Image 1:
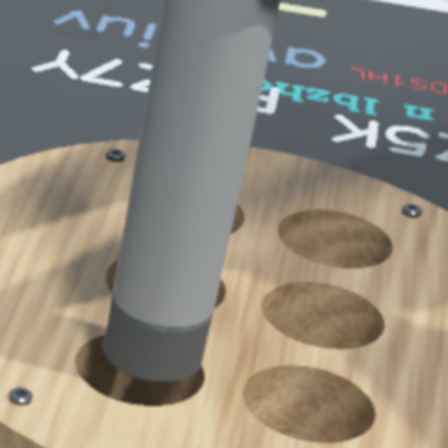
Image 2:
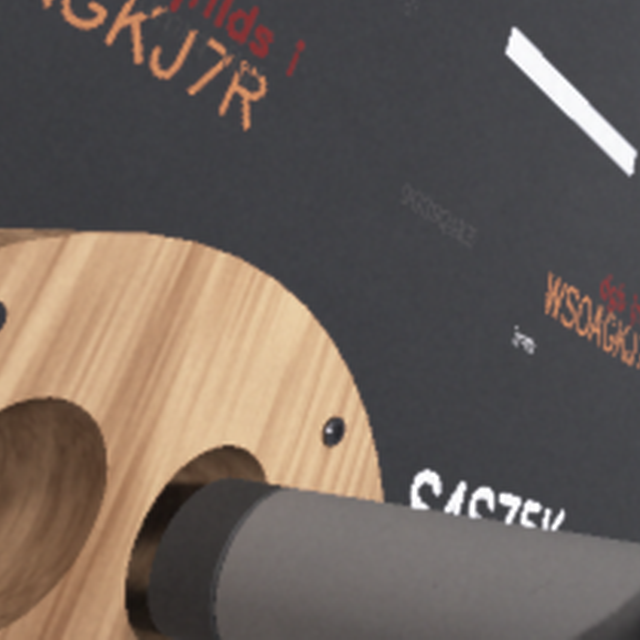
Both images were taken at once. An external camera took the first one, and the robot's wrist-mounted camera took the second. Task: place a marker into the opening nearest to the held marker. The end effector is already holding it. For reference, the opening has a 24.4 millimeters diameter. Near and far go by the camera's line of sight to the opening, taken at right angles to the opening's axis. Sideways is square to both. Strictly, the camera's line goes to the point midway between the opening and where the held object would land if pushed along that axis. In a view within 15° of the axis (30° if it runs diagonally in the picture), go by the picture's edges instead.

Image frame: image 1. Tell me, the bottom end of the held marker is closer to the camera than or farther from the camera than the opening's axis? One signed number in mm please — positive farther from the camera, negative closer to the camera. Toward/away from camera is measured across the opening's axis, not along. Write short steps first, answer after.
Image 1: leading end at (152, 356), opening at (140, 368)
Image 2: leading end at (203, 554), opening at (203, 543)
Let g be the gap along the axis, d the offset away from image 1's camera, and s the offset to the right in image 1
s ≈ 1.8 mm
In image 1 it looks 2.5 mm out along the axis: 0.83 g + 0.56 d = 2.5
In image 2 it looks 1.2 mm across the axis (down is positive): 1.0 d + 0.09 s = 1.2
Solving: g = 2.3 mm, d = 1.0 mm
Answer: 1.0
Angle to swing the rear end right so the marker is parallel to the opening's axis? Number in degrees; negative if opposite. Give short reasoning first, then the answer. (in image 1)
Leading end at (152, 356)
50 mm back along its center line: (199, 112)
If it were straight, that would be at (195, 111)
The difference has a component of 4.6 px right
At about 5.97 px/mm, that's 4.6 / 5.97 = 0.8 mm
Its rear end leans asin(0.8 / 50) = 1° that way, so its leading end points left
Answer: -1
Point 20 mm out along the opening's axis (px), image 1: (155, 276)
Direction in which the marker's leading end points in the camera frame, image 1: [-0.09, 0.80, 0.60]
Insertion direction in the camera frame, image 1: [-0.07, 0.80, 0.60]
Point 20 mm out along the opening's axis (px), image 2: (315, 565)
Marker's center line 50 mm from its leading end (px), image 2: (513, 618)
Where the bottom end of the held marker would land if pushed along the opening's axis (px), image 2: (190, 552)
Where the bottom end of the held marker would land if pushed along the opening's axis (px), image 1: (150, 366)
